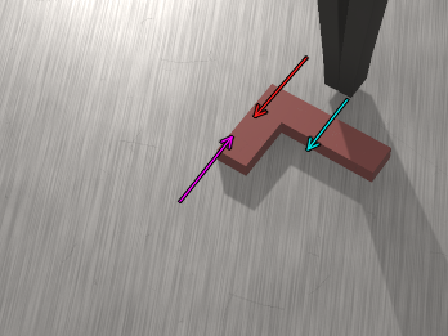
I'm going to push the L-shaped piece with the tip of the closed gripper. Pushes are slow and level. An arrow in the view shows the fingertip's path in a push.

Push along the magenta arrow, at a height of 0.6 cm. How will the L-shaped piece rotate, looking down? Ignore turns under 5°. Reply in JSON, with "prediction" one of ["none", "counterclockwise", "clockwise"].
{"prediction": "clockwise"}
